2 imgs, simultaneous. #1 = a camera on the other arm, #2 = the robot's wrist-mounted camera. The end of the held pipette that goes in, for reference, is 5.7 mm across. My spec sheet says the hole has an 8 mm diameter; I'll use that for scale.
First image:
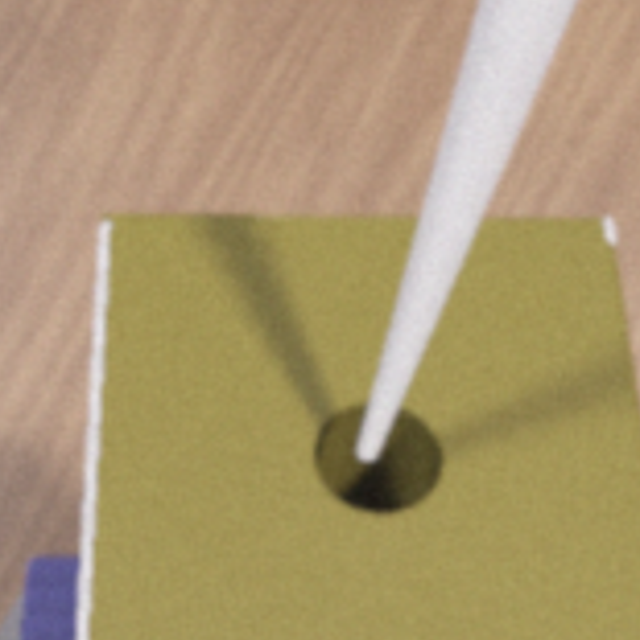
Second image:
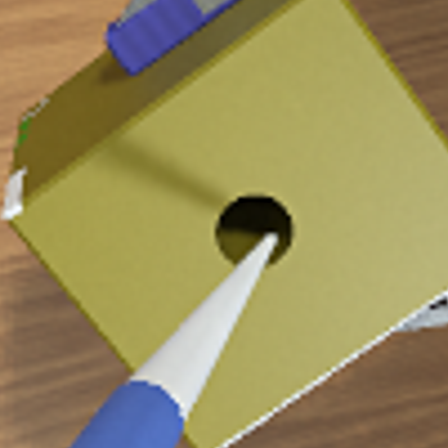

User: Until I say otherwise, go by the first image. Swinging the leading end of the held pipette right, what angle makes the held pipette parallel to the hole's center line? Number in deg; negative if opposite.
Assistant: 7
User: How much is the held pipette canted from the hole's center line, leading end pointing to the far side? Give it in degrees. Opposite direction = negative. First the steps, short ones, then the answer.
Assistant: If it were straight, the held pipette would be seen about 31° from end-on
It's seen about 47° from end-on
Its back end leans 47 - 31 = 16° to the far side, so its leading end points to the near side
So: -16
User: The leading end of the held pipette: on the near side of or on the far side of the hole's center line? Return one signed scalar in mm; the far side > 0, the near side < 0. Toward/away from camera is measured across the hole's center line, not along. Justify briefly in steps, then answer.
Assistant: The first image: leading end at (366, 453), hole at (378, 457)
The second image: leading end at (270, 239), hole at (254, 232)
Let g be the gap along the axis, d the offset away from the first image's camera, and s the offset to the right in the first image
s ≈ -0.7 mm
In the first image it looks 0.1 mm out along the axis: 0.51 g + 0.86 d + 0.01 s = 0.1
In the second image it looks 1.4 mm across the axis (right is positive): -0.99 d - 0.12 s = 1.4
Solving: g = 2.5 mm, d = -1.3 mm
So: -1.3
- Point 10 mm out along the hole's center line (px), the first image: (395, 368)
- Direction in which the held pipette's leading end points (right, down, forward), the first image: [-0.18, 0.72, 0.67]
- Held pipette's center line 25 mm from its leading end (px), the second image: (212, 322)
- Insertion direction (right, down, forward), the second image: [-0.01, -0.33, 0.94]
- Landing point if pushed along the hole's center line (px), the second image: (268, 232)
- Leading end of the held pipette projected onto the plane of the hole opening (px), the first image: (363, 472)
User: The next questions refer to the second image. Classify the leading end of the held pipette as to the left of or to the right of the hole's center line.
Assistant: Right
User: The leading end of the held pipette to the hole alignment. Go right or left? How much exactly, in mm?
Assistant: 1.3 mm left
